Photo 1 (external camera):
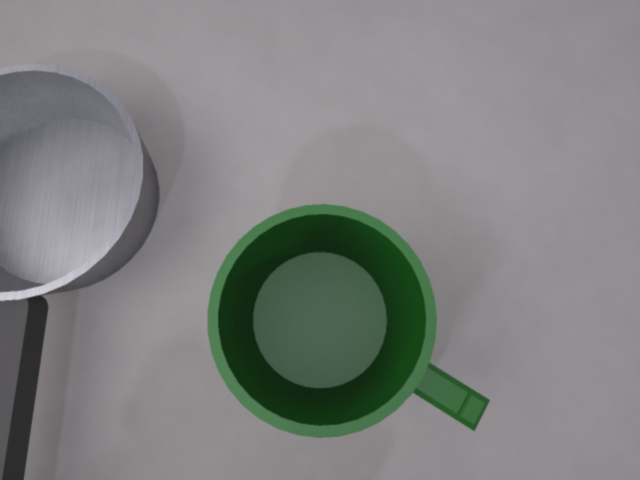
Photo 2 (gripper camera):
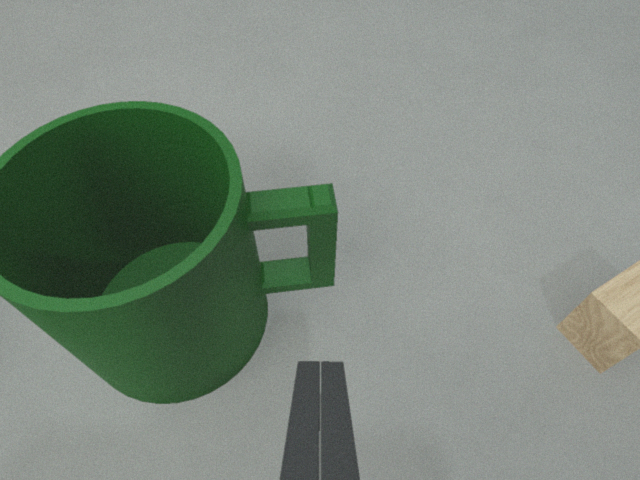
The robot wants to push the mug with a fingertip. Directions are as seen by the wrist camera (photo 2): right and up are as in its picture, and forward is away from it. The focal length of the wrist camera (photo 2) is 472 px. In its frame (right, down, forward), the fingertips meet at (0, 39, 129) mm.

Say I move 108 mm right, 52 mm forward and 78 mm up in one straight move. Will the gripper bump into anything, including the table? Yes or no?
No

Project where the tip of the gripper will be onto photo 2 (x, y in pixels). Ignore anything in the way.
(601, 137)

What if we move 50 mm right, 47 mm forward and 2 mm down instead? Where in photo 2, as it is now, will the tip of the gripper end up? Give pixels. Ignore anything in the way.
(455, 349)

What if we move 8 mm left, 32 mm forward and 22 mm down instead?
(297, 418)

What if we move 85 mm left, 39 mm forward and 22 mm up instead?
(80, 288)
